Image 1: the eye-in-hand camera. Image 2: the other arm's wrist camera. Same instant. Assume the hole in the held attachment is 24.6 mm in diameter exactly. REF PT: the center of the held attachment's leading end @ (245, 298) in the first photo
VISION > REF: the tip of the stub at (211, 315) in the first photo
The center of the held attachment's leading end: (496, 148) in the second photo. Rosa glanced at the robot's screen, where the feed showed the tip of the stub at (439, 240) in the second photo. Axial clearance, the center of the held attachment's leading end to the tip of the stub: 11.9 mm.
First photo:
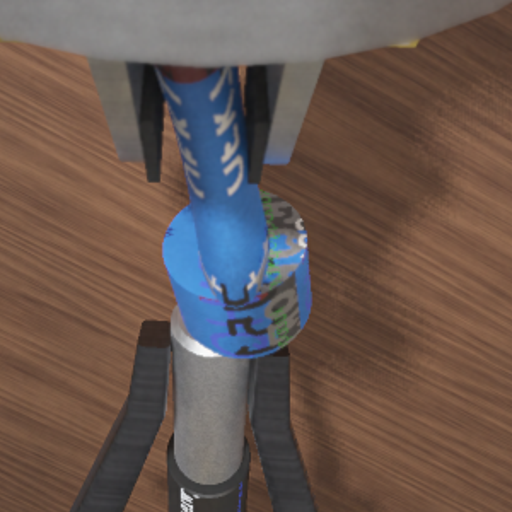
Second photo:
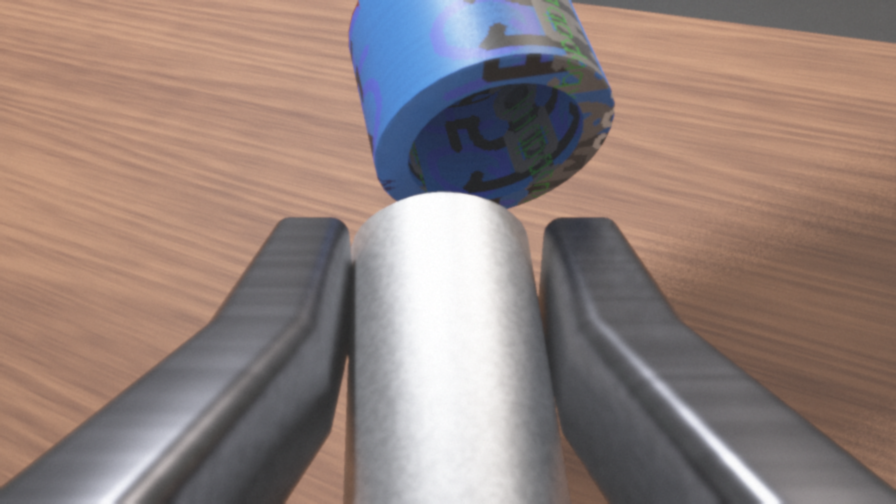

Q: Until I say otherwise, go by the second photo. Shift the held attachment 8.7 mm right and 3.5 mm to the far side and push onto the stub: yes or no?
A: No. That move goes the wrong way. Tilt the held attachment's back end 9 deg right and 8 deg to the far side, pivoting on its leading end. Move the held attachment 8.7 mm left and 3.5 mm to the far side. Then slide it straight on.
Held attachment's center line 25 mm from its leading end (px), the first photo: (232, 232)
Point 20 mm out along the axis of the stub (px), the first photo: (213, 262)
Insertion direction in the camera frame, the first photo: [-0.01, 0.85, 0.52]
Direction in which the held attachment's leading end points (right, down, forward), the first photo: [0.17, 0.78, 0.61]
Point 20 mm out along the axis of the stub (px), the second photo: (432, 133)
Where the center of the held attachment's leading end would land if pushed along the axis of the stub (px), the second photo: (505, 216)
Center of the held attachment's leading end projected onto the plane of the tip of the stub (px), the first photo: (243, 329)
